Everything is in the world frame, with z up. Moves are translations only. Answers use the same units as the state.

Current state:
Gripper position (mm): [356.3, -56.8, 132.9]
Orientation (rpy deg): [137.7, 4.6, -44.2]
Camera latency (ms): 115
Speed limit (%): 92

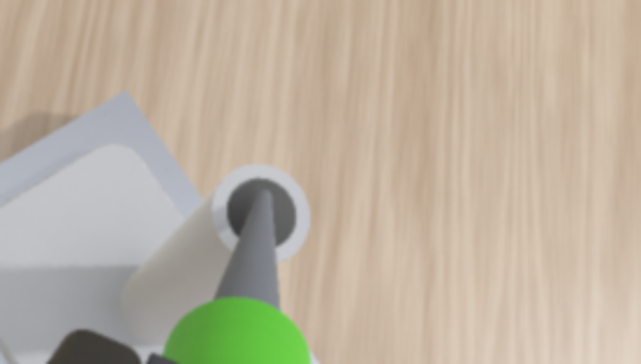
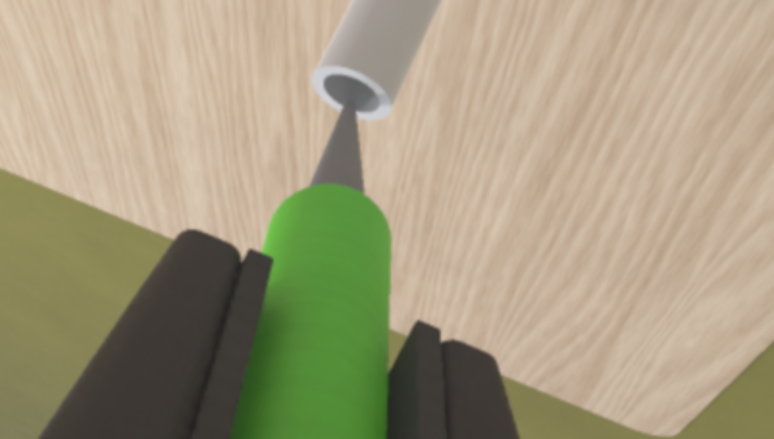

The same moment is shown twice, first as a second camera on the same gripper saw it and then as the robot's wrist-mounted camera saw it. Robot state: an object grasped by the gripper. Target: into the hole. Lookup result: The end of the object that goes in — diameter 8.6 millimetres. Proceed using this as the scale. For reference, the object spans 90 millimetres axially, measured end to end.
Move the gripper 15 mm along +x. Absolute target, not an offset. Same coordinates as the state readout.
[371.3, -56.8, 132.9]
